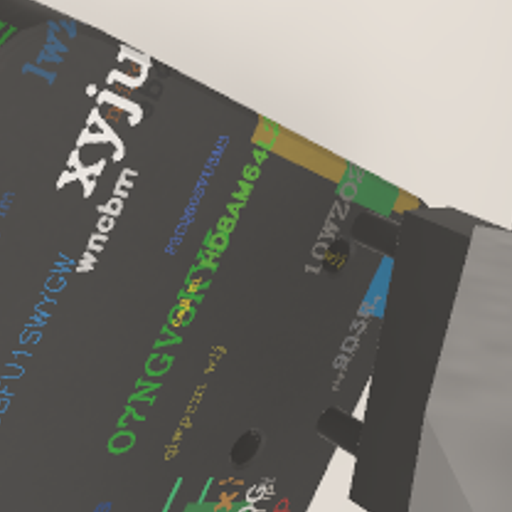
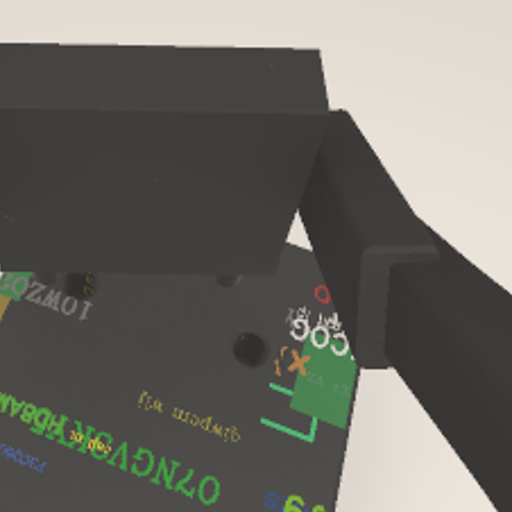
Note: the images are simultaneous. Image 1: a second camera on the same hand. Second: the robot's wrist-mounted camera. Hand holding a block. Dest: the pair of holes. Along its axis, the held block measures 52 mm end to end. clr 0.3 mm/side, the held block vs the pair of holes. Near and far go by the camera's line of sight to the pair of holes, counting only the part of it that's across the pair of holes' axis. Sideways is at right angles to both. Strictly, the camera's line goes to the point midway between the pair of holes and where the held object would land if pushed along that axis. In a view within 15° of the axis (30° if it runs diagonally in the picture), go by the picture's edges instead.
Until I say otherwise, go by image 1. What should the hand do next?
Tilt the block's rear end 4° away from the camera, pivoting on its tip. Roll it 20° clockwise, as seen from its rear end. Move the block 6.4 mm down in the image and 2.0 mm towards the camera. Then guide it straight in.
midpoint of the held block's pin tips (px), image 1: [342, 325]
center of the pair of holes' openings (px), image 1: [293, 353]
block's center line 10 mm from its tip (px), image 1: [396, 353]
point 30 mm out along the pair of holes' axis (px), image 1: [469, 460]
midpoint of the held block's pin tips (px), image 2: [136, 274]
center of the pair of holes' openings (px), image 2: [163, 314]
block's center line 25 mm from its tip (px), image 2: [140, 196]
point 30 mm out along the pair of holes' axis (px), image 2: [187, 216]
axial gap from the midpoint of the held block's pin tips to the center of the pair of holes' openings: 2.9 mm
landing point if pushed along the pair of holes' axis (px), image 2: [134, 282]
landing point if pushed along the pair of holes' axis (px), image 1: [327, 316]
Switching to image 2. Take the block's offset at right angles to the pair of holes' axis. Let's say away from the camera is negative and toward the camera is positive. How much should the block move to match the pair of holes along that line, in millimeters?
+4.0 mm
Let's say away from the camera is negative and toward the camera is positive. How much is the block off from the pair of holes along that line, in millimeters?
-4.0 mm
